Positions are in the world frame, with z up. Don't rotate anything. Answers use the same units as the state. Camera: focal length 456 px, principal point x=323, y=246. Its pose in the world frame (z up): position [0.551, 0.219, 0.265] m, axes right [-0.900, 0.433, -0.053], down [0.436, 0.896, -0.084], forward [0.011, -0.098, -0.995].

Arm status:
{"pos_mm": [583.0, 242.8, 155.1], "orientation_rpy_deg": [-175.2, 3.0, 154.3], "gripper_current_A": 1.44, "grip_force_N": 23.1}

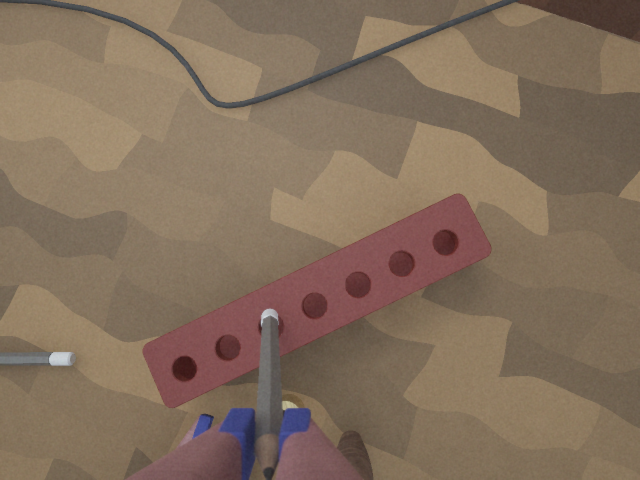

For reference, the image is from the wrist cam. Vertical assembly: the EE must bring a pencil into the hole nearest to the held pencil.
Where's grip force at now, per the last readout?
23.1 N

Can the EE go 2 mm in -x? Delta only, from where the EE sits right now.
[-2.0, 0.0, 0.0]
